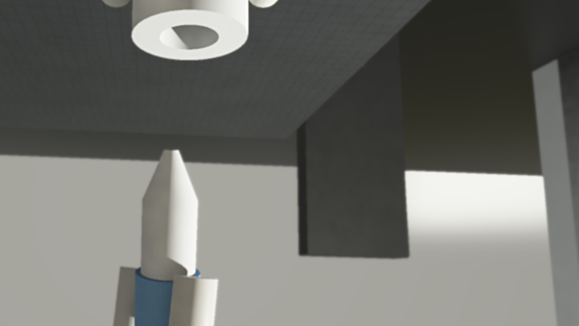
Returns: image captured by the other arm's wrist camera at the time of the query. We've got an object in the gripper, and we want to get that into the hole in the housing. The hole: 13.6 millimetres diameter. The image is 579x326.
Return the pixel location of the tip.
(171, 150)
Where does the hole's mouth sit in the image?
(189, 37)
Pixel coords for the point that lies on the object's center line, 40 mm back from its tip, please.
(166, 323)
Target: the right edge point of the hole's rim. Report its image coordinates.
(219, 38)
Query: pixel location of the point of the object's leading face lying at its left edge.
(164, 149)
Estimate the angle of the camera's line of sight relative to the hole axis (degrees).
66°
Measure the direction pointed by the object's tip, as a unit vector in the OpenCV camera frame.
[0.03, -0.99, -0.15]
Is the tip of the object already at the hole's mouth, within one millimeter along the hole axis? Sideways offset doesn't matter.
No
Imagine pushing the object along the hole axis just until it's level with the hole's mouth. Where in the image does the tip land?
(172, 33)
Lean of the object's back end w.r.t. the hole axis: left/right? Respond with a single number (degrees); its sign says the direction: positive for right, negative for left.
-1
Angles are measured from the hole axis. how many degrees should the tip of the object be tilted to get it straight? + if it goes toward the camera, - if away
-13°
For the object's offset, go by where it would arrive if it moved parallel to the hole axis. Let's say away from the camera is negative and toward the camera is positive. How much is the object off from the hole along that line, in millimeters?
+2.4 mm
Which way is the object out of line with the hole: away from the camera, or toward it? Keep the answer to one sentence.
It is out of line toward the camera.
